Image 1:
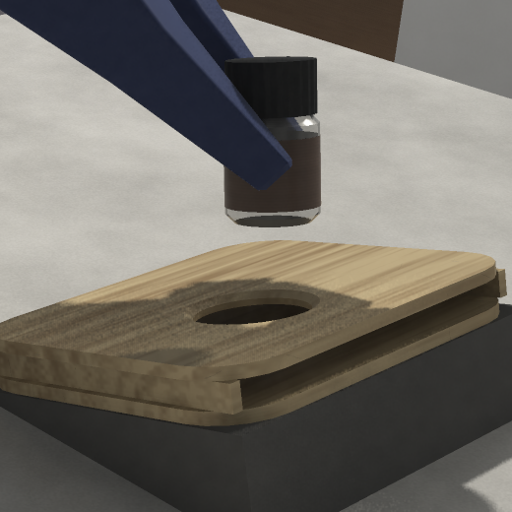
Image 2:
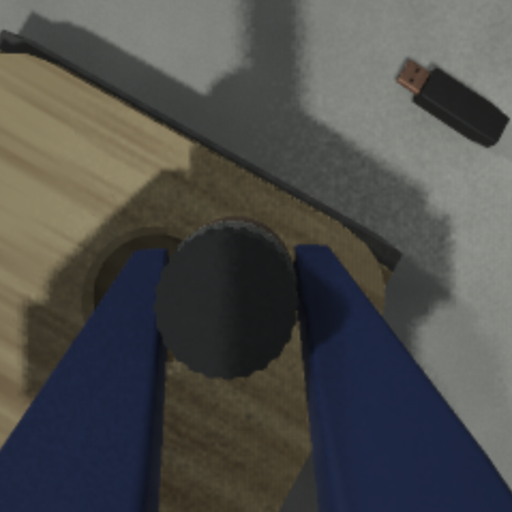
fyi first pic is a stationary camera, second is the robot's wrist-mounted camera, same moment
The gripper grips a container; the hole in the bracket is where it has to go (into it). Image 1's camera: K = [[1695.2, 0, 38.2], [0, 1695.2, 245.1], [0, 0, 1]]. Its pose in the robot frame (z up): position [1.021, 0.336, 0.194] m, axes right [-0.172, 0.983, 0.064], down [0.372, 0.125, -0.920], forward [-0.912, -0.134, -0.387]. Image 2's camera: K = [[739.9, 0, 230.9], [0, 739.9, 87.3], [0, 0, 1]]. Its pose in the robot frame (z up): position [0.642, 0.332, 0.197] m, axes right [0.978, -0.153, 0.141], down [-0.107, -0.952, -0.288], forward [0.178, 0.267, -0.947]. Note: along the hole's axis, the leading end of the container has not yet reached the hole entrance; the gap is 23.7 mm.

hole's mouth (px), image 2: (155, 300)
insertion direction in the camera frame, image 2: [0.00, 0.05, 1.00]
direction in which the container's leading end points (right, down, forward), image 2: [0.05, 0.13, 0.99]
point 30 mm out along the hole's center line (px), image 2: (138, 341)
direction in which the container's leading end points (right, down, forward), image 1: [0.04, 0.99, 0.17]

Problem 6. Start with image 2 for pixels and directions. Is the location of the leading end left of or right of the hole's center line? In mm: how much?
right, 17.4 mm

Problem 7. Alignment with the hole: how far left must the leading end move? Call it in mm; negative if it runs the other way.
17.4
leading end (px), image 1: (272, 221)
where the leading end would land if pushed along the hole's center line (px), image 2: (234, 250)

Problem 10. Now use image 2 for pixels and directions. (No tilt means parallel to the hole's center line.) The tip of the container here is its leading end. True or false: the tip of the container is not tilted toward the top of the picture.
True
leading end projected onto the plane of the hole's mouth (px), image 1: (283, 323)

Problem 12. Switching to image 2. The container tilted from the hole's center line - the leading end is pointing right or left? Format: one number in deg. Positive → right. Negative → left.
2.9

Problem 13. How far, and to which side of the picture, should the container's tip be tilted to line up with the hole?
2.9° to the left

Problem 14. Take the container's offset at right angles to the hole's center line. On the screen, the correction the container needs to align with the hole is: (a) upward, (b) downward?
(b) downward
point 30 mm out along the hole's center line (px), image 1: (238, 182)
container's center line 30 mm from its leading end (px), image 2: (227, 297)
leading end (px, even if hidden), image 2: (236, 272)
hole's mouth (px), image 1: (251, 306)
